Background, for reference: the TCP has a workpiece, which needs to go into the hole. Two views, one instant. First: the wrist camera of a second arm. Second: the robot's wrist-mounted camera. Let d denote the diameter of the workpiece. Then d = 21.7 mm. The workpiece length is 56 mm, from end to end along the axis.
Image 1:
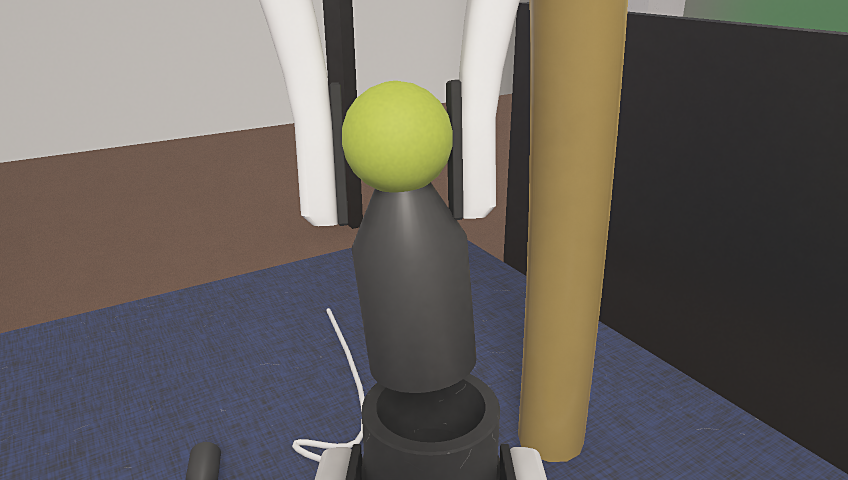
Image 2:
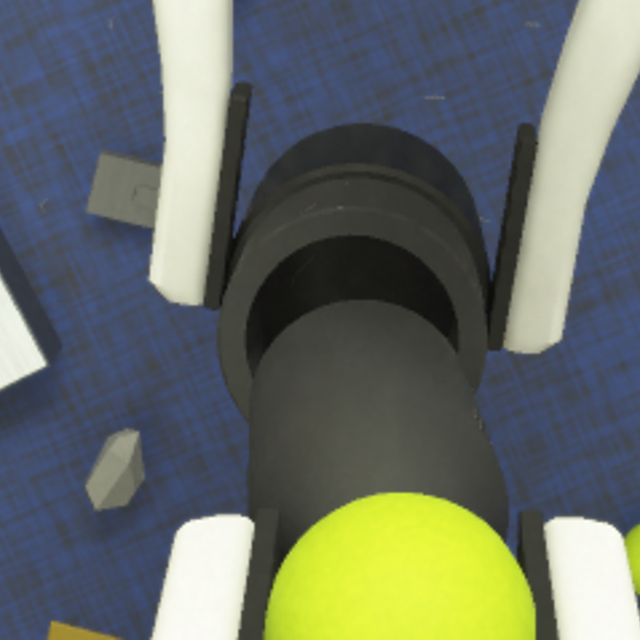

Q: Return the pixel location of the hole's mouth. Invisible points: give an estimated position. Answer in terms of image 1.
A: x=430, y=404
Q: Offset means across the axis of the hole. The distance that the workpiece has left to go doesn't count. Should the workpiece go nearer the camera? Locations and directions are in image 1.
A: Yes
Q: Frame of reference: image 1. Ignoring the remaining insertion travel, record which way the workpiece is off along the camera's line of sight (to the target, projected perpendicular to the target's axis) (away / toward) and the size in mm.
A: Away, 4.3 mm
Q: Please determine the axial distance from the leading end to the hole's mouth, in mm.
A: 7.1 mm
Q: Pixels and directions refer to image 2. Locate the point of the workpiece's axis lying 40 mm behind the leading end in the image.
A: x=393, y=592
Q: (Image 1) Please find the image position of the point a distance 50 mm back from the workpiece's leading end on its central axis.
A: x=395, y=117
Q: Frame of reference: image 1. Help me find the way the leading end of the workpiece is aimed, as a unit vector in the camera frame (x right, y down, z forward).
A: [0.09, 0.92, 0.38]
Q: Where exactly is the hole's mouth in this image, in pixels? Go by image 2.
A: x=352, y=340
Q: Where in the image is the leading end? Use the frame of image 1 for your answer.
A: x=423, y=362
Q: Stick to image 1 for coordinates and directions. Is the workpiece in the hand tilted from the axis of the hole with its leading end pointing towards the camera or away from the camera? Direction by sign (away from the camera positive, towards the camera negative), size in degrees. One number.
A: -2
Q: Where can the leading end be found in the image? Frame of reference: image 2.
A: x=359, y=405
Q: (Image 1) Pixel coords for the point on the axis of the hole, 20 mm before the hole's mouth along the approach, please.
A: x=430, y=318
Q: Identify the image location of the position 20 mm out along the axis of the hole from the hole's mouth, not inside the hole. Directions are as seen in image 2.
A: x=345, y=401
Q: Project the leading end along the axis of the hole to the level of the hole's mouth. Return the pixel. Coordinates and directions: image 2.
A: x=360, y=383
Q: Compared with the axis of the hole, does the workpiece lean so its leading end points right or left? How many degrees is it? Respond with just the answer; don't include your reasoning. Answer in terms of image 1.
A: right, 5 deg
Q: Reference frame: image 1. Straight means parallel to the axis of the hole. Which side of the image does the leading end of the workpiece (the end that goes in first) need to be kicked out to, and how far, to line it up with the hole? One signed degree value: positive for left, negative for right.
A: 5°
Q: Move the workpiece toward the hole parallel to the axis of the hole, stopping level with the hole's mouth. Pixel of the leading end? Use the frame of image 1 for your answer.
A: x=423, y=391
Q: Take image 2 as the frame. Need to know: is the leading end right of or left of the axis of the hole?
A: right
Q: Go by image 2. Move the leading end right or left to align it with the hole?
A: left
